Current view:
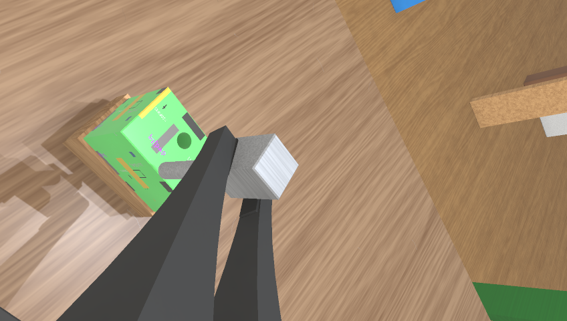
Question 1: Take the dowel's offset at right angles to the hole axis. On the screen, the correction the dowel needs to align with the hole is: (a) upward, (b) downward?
(a) upward

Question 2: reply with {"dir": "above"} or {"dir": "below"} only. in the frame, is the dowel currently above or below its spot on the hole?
{"dir": "below"}

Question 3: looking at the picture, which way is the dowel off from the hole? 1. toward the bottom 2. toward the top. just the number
1

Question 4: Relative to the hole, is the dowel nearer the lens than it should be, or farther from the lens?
Nearer

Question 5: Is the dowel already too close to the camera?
Yes

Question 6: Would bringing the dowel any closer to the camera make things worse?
Yes
